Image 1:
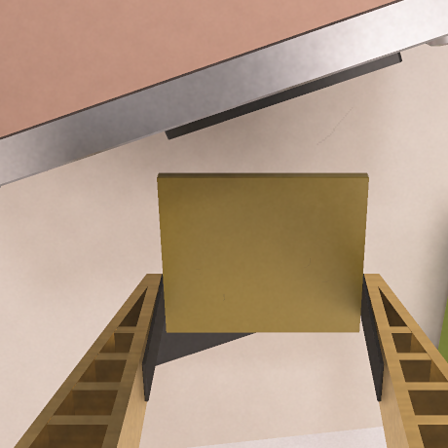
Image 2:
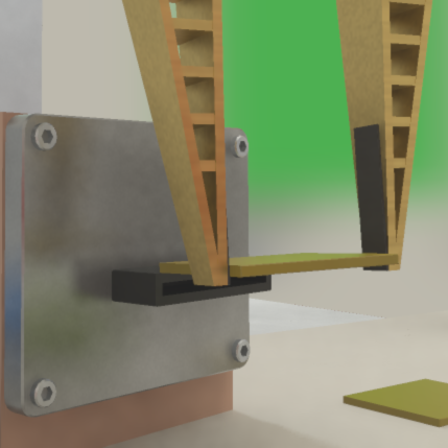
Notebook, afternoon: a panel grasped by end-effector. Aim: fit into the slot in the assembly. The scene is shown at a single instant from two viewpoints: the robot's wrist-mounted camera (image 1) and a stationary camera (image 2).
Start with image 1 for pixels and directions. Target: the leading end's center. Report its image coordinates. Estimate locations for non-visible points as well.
(262, 174)
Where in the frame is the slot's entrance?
(281, 94)
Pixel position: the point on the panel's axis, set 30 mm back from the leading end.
(262, 308)
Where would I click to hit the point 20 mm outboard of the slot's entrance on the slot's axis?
(313, 183)
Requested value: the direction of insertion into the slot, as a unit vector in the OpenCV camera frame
[-0.33, -0.81, -0.49]
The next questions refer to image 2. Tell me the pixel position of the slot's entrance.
(217, 282)
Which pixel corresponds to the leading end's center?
(233, 262)
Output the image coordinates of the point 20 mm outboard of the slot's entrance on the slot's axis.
(281, 288)
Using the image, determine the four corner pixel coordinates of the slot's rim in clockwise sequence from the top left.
(162, 283), (266, 270), (266, 282), (162, 296)
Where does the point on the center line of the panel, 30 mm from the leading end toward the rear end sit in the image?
(308, 264)
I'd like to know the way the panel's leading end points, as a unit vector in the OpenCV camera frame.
[-0.46, 0.10, 0.88]
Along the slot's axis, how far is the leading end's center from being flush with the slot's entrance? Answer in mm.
11.8 mm
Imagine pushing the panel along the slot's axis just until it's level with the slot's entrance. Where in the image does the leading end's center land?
(196, 259)
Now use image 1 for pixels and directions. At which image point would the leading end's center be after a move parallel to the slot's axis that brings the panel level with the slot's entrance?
(242, 120)
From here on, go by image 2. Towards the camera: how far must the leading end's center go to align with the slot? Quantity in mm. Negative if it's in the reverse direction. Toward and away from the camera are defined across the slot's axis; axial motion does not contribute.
-8.8
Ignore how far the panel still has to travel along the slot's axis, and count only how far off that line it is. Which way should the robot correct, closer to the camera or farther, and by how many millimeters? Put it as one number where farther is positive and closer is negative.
+8.8 mm
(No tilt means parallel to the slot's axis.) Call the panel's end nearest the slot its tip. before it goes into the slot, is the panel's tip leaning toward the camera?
no
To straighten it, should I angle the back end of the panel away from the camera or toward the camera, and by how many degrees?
Away from the camera, 19 degrees
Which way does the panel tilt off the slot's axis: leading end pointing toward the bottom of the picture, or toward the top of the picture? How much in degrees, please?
down, 1 degree
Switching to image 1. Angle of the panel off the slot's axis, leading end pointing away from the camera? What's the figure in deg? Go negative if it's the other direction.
1
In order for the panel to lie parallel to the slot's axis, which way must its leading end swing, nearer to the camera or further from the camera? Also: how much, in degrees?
nearer, 1 degree
